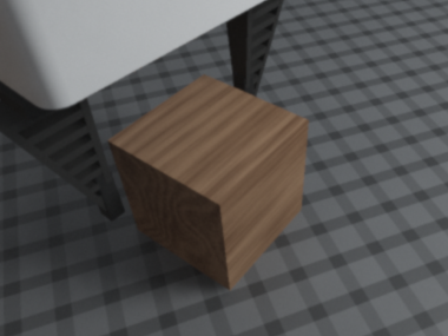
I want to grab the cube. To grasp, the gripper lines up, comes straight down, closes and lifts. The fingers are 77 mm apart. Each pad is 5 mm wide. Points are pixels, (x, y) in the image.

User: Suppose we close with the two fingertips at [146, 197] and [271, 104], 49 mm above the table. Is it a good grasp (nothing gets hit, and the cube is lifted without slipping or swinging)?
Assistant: Yes.
